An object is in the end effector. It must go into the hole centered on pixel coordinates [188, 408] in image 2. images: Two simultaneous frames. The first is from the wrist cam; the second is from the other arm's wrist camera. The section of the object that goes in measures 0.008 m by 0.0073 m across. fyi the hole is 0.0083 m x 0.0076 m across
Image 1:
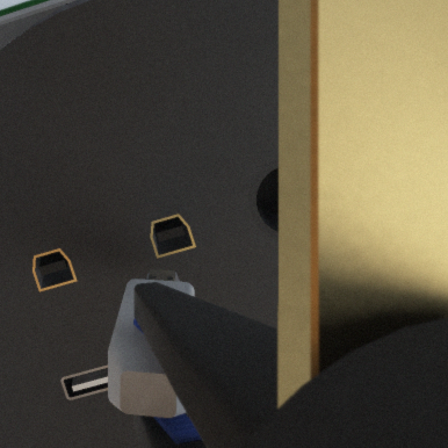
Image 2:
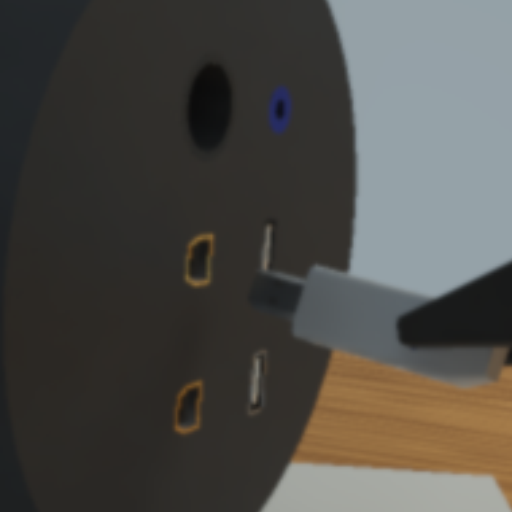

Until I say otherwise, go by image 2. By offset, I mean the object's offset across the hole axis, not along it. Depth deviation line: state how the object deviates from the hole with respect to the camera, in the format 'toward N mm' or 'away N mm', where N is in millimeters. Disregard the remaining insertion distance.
away 0.7 mm
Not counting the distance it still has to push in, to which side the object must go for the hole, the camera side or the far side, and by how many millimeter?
To the camera side, 0.7 mm.
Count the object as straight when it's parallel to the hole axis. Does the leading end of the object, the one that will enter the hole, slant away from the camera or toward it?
away
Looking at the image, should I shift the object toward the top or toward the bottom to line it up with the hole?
Shift it toward the bottom of the image.
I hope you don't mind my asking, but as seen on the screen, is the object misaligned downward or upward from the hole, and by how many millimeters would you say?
Upward, 25.2 mm
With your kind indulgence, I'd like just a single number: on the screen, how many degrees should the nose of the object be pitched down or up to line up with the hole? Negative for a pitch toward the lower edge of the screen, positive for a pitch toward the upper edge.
-6°
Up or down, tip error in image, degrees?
Up 6°
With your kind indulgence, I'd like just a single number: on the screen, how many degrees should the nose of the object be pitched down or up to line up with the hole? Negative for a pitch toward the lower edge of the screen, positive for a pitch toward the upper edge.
-6°
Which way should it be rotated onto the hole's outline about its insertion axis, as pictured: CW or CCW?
CCW
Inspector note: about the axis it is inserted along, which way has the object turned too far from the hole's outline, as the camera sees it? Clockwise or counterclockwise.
clockwise
